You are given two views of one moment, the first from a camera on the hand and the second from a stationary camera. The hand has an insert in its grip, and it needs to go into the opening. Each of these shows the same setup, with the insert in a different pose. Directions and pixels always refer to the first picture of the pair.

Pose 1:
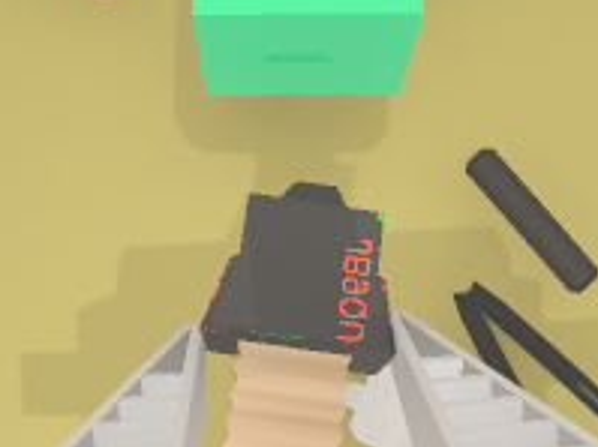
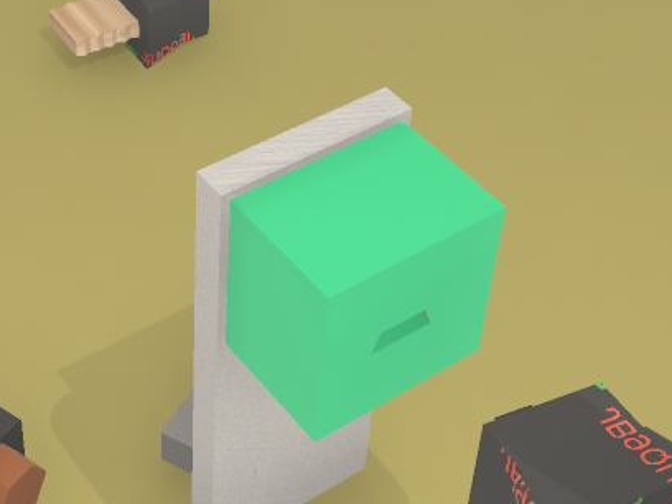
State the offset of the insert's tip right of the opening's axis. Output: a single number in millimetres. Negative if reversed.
3.1
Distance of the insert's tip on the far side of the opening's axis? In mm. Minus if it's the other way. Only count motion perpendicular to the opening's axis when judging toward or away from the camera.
0.3
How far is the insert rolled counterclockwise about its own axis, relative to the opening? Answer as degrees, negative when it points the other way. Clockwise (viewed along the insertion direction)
-3.3
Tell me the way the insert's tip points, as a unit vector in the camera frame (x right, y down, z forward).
[0.13, -0.93, 0.35]

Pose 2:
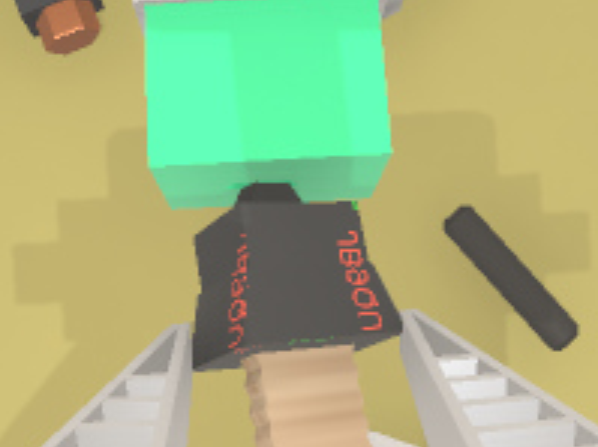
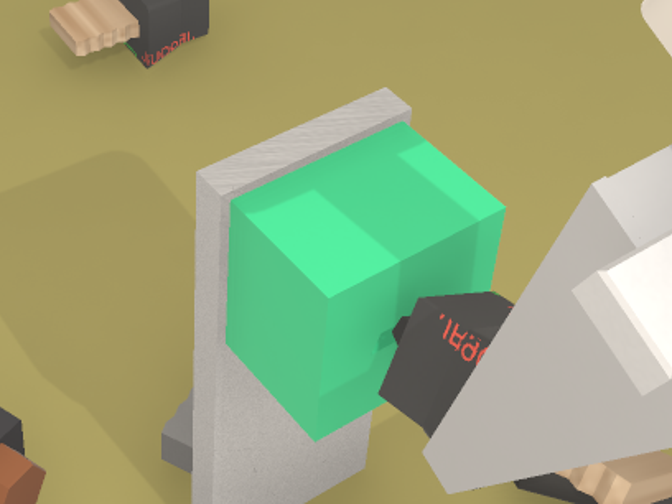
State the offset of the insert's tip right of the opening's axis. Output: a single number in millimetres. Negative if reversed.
1.3
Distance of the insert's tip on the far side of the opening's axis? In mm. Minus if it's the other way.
-1.8
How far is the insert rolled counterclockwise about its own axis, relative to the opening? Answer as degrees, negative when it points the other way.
-29.0
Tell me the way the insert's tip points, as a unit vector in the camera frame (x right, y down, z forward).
[-0.18, -0.94, 0.29]

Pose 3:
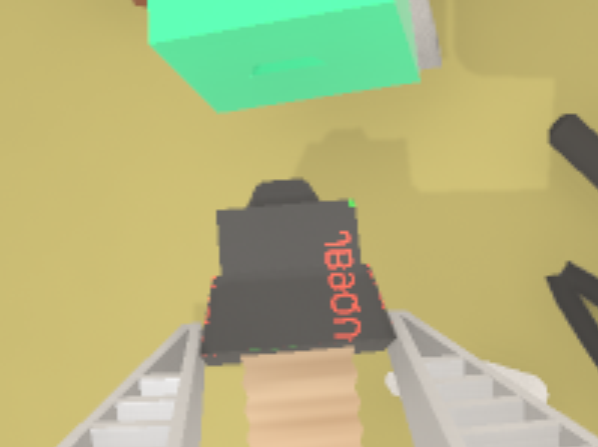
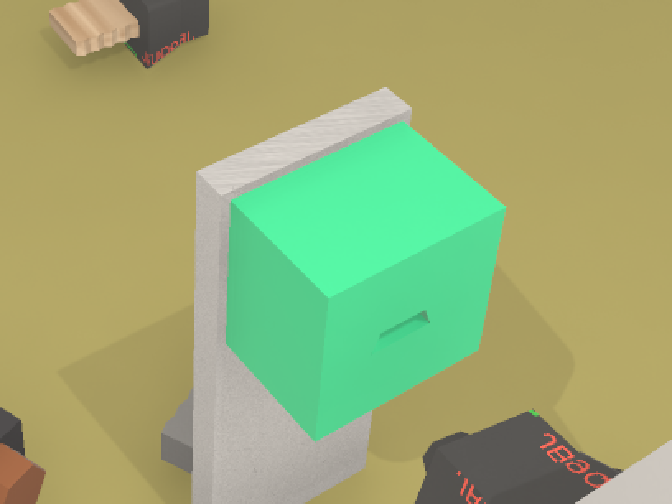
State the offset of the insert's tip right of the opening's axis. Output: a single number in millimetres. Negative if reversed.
-2.6
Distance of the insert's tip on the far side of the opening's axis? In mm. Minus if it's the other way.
10.5
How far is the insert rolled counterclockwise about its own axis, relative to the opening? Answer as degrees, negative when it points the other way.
-13.8
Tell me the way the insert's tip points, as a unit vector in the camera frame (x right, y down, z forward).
[-0.09, -0.96, 0.25]

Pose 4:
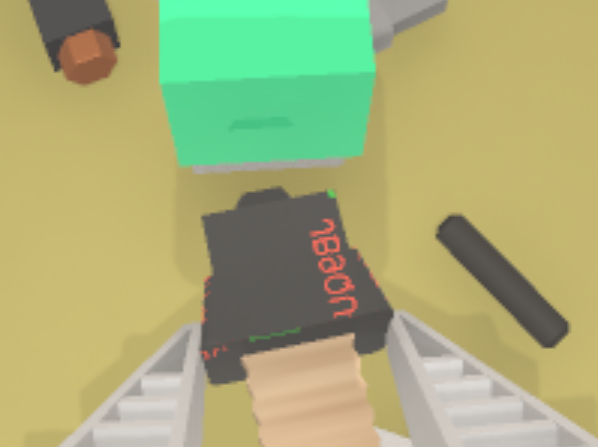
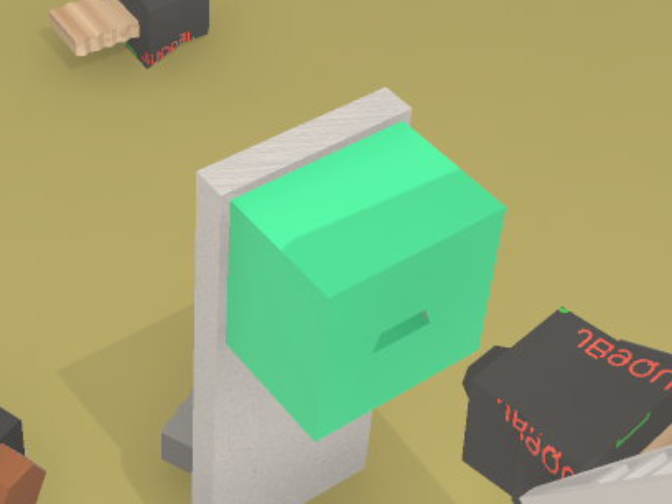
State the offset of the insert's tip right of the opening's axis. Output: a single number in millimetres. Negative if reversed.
-0.6
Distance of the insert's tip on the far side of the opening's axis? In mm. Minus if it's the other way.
-10.9
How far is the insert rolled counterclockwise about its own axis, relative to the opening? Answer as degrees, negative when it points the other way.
0.0
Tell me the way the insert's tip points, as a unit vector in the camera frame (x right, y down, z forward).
[-0.22, -0.88, 0.43]

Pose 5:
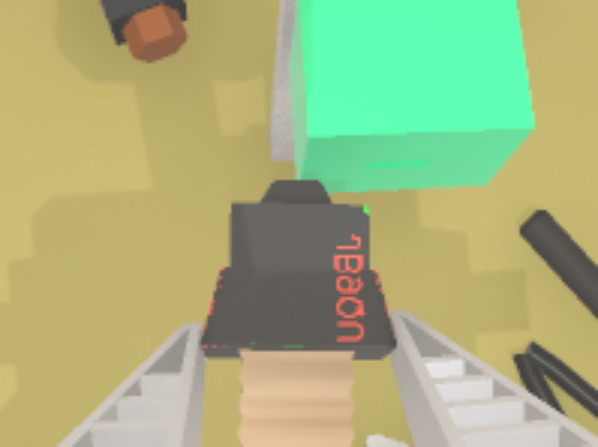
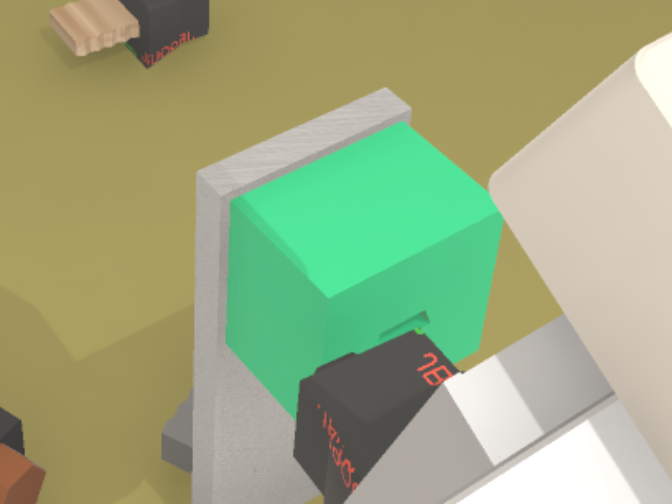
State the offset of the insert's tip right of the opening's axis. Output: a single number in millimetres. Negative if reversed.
-19.5
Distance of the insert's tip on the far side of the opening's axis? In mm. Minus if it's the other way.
-10.6
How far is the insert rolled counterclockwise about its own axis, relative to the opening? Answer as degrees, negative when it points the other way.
-0.5
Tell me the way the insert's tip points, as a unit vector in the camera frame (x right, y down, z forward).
[0.00, -0.96, 0.27]

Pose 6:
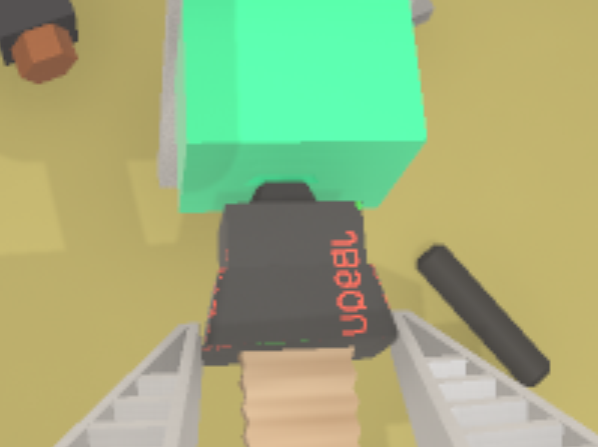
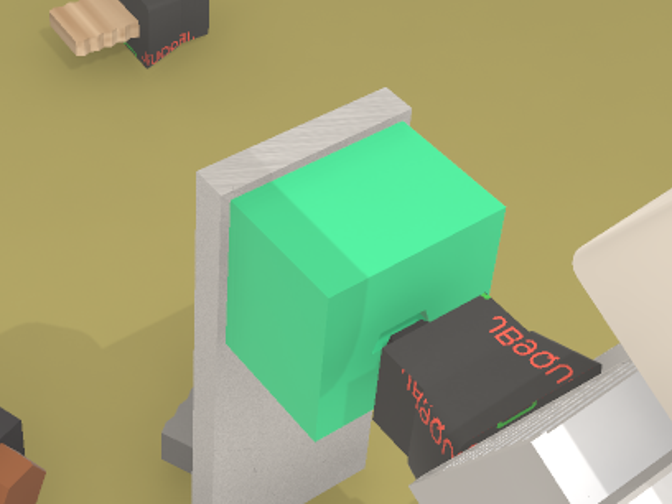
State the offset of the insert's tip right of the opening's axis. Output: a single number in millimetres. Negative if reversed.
0.0
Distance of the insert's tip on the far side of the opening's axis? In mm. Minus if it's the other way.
0.0
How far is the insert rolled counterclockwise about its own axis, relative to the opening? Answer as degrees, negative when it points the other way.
0.0
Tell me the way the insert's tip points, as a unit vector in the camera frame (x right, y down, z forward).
[-0.07, -0.95, 0.31]
